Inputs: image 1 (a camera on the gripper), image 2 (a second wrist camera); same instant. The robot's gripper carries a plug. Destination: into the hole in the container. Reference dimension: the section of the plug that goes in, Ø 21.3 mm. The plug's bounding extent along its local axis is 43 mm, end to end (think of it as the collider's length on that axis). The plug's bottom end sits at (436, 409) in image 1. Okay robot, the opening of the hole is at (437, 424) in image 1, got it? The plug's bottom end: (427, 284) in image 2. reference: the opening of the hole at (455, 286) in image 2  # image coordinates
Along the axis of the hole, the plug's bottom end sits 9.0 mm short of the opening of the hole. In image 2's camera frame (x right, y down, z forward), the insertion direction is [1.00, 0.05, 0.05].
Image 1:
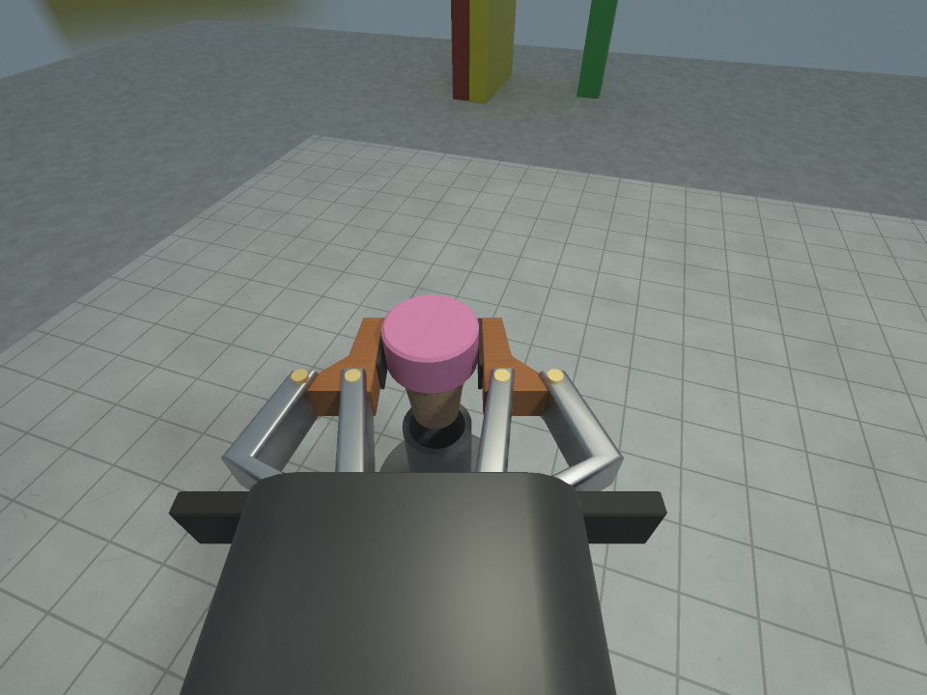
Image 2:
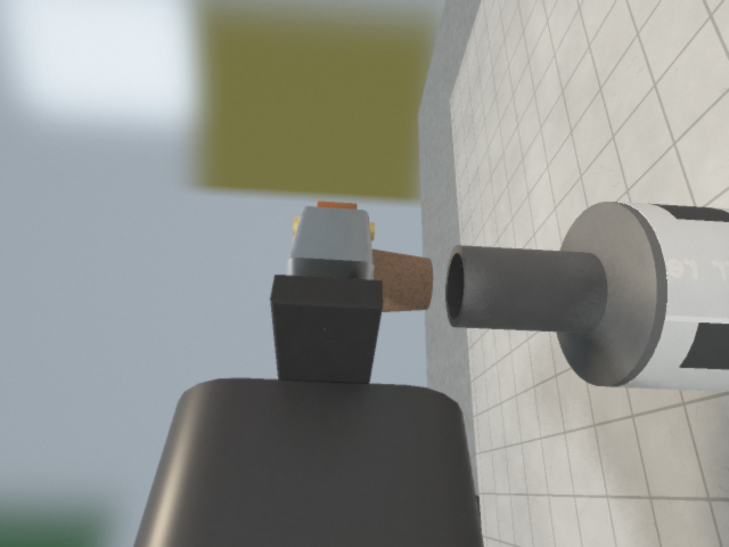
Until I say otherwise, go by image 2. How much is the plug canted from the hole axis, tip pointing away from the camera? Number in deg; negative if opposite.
0.3
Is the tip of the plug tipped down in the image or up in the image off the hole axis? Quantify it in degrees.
0.3° down
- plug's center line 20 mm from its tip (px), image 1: (433, 374)
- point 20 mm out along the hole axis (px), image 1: (434, 391)
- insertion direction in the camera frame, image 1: [0.01, 0.70, 0.72]
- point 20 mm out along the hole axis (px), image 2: (394, 283)
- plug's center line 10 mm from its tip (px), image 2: (397, 282)
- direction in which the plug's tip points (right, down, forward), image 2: [1.00, 0.06, 0.06]
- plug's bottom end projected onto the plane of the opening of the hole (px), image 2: (454, 285)
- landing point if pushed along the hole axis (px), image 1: (437, 423)
